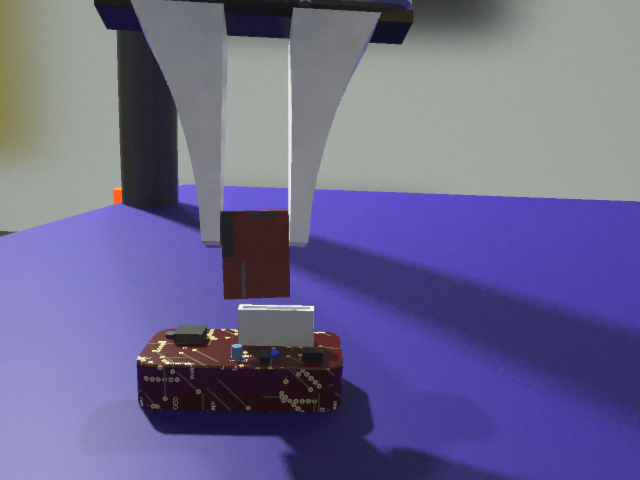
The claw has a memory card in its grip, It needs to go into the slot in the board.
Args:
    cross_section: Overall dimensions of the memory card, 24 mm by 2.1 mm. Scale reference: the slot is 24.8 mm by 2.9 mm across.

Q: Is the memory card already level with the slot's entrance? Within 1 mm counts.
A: no
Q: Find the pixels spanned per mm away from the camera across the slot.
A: 0.9
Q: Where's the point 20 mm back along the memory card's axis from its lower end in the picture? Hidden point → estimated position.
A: x=255, y=243
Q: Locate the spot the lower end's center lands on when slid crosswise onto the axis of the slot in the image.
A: x=276, y=298
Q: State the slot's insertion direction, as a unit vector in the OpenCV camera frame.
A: [-0.02, 0.98, 0.20]
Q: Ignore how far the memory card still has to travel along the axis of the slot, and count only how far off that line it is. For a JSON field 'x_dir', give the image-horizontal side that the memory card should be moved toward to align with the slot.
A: right
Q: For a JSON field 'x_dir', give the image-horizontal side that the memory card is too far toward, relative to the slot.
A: left
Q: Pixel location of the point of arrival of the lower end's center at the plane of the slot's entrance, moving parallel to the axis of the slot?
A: x=257, y=307
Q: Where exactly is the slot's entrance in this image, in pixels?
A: x=276, y=307
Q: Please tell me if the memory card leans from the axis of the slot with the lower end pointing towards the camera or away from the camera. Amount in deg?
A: 2° towards
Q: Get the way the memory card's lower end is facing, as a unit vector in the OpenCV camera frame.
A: [0.01, 0.99, 0.17]
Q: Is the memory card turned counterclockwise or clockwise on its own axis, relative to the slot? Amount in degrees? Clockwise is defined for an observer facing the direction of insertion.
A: 5° counterclockwise
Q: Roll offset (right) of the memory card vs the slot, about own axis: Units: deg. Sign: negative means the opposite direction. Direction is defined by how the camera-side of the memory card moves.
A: 5
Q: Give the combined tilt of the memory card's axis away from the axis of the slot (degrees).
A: 2
